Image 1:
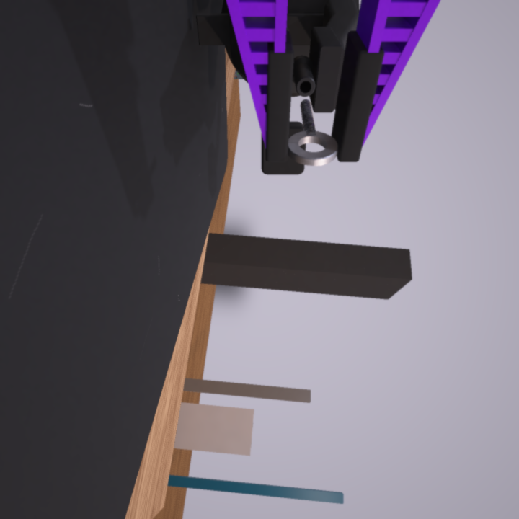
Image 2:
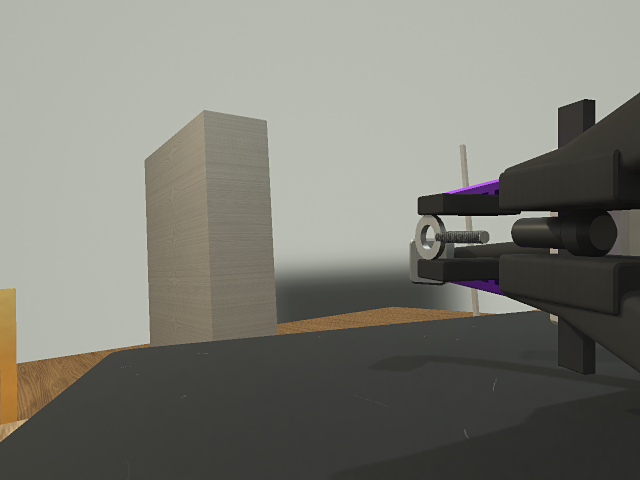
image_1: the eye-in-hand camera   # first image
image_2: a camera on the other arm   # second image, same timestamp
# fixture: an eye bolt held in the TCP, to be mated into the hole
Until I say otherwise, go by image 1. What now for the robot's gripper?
Swing the eye bolt's back end 2.3 deg to the right and 5.0 deg nearer to the camera, pivoting on its tip. Move the eye bolt 2 mm to the right. Then slide it straight in.

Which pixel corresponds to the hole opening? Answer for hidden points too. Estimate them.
(305,87)

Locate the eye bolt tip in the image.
(305,104)

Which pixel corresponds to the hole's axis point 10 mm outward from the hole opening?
(308,96)

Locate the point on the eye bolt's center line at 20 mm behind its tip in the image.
(310,134)

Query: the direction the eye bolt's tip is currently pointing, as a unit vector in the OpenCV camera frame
[0.01, -0.77, 0.64]

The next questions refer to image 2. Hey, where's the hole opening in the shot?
(522,232)

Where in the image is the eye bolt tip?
(484,237)

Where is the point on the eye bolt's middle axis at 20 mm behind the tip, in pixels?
(443,237)

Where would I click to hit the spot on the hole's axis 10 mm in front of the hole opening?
(497,232)

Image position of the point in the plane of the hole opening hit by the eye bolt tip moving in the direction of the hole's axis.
(519,237)

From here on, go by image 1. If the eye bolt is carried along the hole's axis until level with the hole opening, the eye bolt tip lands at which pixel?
(302,89)

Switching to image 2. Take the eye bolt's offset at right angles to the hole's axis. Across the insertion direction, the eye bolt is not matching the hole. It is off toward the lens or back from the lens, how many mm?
Toward the lens, 1 mm.

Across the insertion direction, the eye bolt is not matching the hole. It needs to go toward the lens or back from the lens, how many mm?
Back from the lens, 1 mm.
